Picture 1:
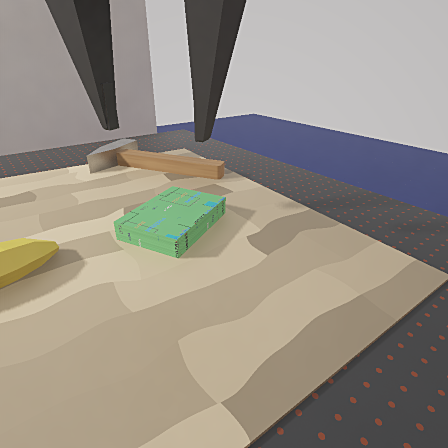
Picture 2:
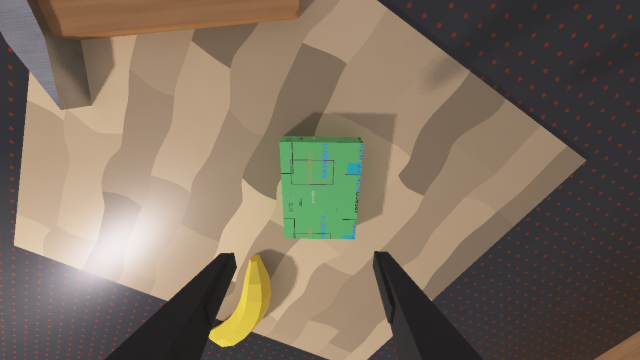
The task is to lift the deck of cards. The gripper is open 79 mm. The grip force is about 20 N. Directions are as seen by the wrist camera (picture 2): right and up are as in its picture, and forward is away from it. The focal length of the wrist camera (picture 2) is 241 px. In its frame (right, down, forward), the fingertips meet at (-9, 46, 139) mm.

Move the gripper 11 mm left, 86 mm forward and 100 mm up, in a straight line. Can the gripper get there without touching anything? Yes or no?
No

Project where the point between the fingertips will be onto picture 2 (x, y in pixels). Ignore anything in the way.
(298, 121)
